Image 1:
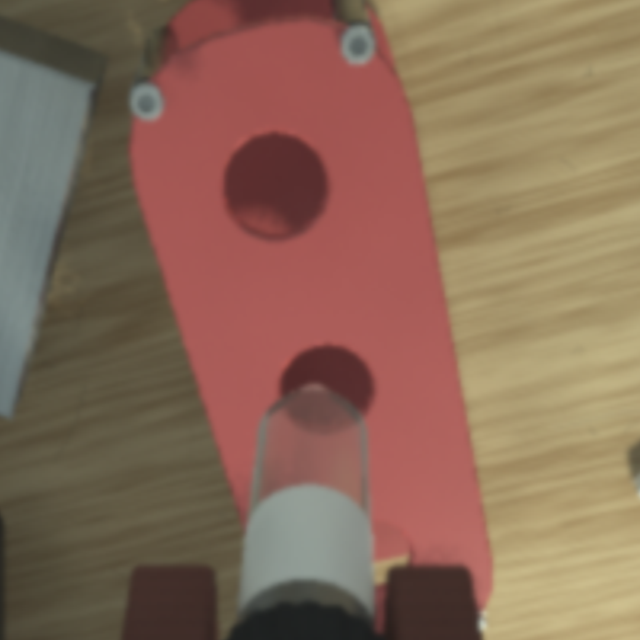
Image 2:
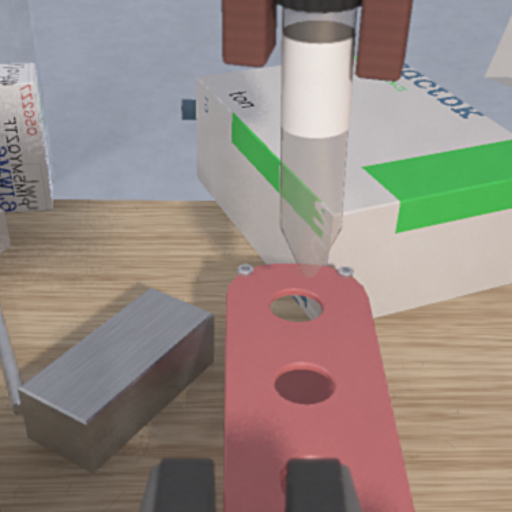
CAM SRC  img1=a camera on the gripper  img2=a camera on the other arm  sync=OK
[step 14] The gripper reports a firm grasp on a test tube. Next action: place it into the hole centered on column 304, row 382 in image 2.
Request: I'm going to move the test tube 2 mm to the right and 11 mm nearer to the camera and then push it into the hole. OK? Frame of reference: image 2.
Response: No. Tilt the test tube's rear end 3 deg to the right, pivoting on its leading end. Then make that move, and guide it straight in.
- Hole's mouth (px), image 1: (326, 389)
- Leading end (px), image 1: (314, 395)
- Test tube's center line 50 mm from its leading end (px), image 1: (306, 609)
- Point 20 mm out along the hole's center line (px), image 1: (331, 452)
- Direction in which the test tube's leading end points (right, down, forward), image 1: [0.03, -0.60, 0.80]
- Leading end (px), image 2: (308, 272)
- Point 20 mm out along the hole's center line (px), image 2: (310, 317)
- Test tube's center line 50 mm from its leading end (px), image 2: (317, 57)
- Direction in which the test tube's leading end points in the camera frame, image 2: [0.01, 0.76, 0.65]
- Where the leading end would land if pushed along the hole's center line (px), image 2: (301, 353)
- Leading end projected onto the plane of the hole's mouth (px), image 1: (309, 322)
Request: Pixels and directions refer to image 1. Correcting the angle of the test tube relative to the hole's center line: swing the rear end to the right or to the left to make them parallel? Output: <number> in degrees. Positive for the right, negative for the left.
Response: 3
